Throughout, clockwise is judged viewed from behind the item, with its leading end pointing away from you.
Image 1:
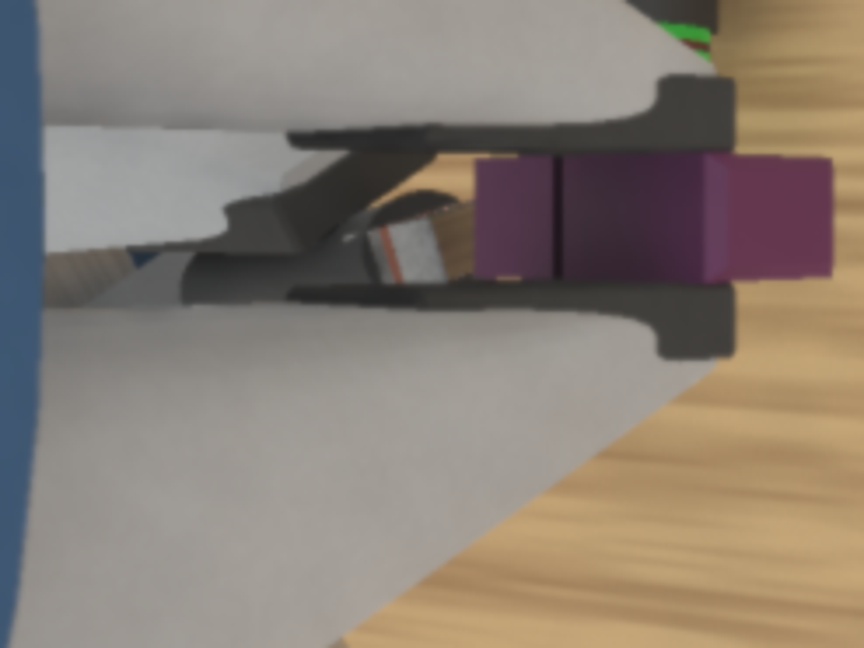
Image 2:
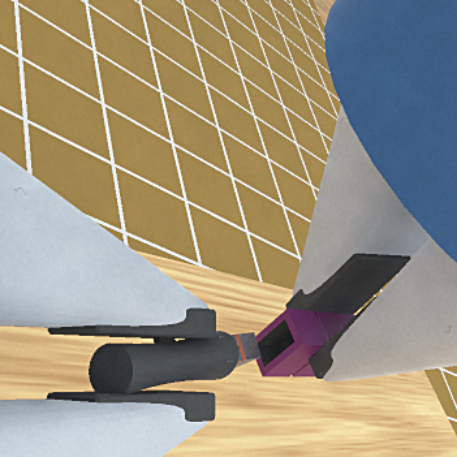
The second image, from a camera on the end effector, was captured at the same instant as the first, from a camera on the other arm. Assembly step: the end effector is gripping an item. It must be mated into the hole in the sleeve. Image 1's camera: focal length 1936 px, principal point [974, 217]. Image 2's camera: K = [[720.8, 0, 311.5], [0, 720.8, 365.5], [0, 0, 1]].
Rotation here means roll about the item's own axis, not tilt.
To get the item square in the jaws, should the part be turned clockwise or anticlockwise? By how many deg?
16.7 degrees clockwise
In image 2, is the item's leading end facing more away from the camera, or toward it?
Away
